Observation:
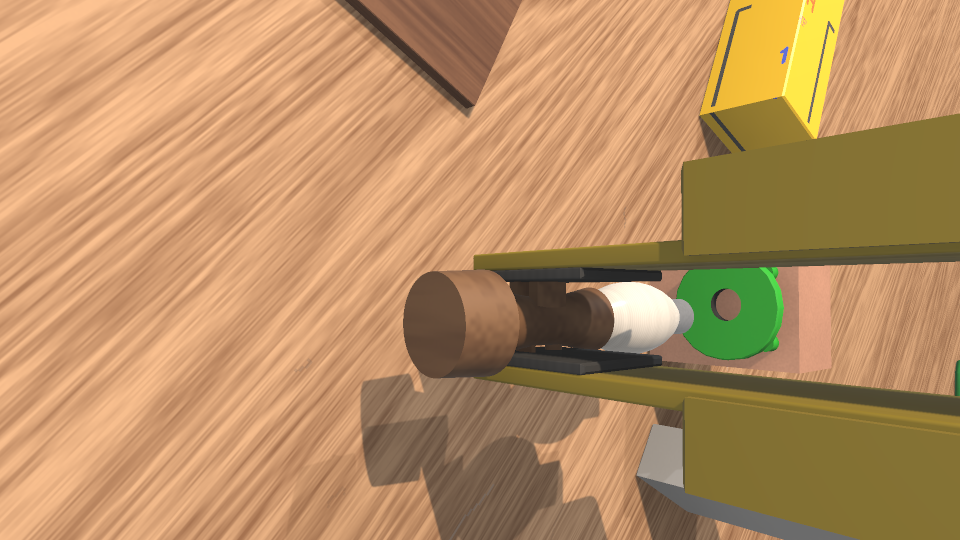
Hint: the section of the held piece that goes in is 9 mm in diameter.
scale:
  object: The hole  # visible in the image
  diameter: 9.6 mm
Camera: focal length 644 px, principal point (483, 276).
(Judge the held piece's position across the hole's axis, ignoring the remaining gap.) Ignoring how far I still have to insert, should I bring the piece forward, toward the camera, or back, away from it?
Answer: I should bring it back.

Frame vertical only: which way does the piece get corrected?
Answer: Toward the top

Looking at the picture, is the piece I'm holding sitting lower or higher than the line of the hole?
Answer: lower

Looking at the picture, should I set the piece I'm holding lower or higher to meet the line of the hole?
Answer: higher
